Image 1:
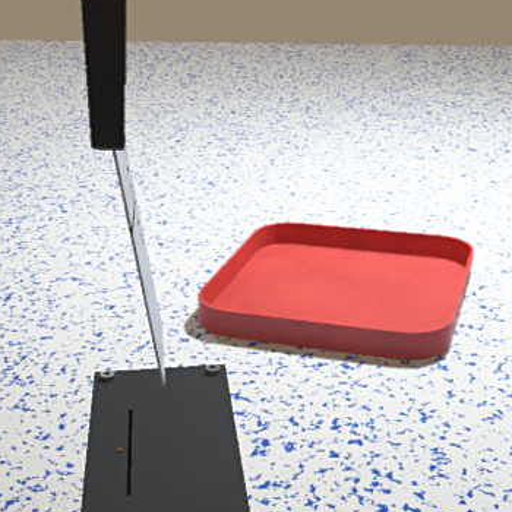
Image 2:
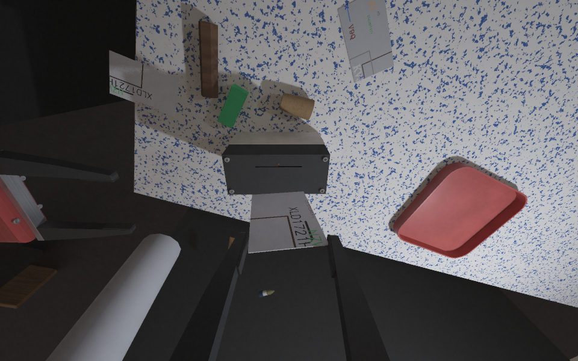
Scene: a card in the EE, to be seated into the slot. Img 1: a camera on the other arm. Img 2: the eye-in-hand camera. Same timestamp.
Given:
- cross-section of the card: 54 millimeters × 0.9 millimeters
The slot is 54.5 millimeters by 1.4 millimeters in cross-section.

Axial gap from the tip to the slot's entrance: 35.9 mm
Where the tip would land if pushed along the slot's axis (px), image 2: (278, 177)
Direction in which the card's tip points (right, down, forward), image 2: [-0.14, -0.37, 0.92]
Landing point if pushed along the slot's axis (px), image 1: (169, 447)
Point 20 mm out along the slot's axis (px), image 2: (278, 174)
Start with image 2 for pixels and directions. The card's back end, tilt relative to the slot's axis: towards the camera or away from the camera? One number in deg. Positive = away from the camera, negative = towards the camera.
-7
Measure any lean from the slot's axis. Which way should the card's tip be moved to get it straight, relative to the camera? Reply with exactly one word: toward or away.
toward
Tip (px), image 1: (162, 354)
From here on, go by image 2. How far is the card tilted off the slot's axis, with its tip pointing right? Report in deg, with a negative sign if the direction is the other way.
-6
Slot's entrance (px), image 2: (278, 166)
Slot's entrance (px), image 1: (129, 449)
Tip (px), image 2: (278, 193)
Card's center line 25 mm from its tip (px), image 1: (147, 280)
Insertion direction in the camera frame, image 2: [-0.03, -0.48, 0.88]
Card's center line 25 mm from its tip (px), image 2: (280, 204)
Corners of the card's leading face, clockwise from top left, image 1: (160, 329), (163, 328), (164, 385), (161, 385)
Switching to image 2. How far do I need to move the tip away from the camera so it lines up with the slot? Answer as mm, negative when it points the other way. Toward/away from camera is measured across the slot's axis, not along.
-14.0
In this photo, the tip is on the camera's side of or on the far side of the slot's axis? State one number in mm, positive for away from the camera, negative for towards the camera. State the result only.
14.0
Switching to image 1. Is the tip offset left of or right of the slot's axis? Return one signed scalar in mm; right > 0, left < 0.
14.0
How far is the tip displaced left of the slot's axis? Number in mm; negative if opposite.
-14.0
